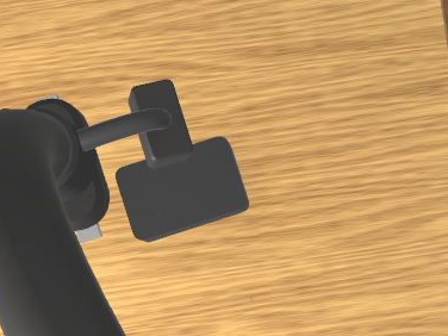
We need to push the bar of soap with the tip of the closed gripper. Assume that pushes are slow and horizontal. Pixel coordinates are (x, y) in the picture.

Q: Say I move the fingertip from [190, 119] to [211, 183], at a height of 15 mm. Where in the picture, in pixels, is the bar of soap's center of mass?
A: [183, 189]

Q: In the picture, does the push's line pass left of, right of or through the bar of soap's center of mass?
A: Right of it

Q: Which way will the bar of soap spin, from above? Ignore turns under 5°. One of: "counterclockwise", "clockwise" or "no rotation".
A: clockwise
